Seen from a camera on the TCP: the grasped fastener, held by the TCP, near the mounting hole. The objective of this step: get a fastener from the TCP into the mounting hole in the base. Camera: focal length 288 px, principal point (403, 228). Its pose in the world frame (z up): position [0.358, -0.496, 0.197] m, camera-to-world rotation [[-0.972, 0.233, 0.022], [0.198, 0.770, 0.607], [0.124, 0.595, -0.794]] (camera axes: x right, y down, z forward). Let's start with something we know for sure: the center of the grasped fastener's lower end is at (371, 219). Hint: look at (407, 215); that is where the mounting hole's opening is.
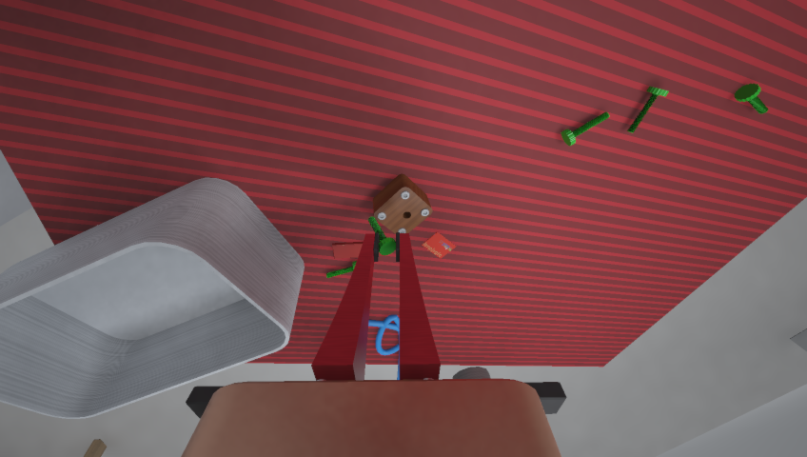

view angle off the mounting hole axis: 35 degrees
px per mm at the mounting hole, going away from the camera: 1.1
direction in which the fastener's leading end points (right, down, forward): [-0.43, -0.62, 0.65]
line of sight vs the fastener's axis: 44 degrees
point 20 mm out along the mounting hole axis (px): (410, 231)
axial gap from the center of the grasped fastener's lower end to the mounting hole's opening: 13.6 mm
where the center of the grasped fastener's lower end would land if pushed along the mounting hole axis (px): (370, 208)
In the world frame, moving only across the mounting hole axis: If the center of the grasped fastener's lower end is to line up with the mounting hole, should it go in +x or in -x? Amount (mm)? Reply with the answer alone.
24.3 mm -x
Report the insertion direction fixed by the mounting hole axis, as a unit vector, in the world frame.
[0.00, 0.00, -1.00]
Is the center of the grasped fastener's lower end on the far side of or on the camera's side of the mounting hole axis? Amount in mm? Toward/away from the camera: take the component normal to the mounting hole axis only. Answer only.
10.7 mm to the camera's side
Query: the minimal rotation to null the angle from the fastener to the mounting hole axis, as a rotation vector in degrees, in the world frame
[10, 17, 0]
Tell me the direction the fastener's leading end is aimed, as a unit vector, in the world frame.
[0.28, -0.17, -0.94]
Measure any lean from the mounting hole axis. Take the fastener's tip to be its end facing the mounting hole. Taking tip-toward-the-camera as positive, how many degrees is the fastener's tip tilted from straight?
8 degrees
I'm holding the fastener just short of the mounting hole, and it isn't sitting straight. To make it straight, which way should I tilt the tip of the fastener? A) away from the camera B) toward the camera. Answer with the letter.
A
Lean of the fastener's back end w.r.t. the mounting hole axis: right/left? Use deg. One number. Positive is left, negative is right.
-17
